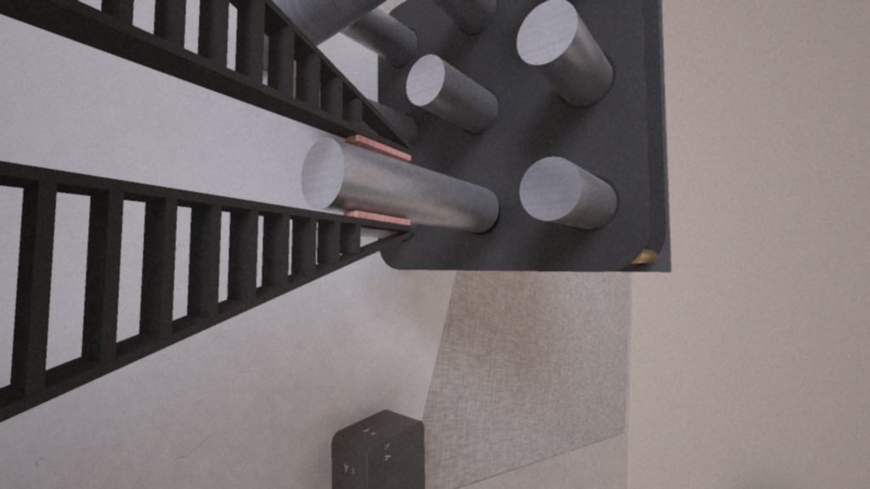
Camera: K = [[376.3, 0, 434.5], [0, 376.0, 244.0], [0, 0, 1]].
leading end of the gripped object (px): (479, 209)
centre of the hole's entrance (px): (480, 214)
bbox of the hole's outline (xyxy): [463, 193, 499, 234]
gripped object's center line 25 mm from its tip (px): (441, 201)
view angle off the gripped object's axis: 33°
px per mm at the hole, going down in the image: 2.3
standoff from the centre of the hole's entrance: 10.2 mm
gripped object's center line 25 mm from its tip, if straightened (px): (441, 202)
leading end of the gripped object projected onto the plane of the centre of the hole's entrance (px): (491, 212)
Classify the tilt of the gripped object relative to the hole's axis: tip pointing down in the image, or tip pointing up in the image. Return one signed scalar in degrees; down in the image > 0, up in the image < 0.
1
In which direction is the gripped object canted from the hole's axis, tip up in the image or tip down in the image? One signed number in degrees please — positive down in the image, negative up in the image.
1
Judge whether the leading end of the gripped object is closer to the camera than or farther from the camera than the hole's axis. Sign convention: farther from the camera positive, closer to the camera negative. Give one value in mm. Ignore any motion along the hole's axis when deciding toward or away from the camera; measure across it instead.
-5.3
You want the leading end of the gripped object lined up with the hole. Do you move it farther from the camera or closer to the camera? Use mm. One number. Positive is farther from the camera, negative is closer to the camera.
5.3
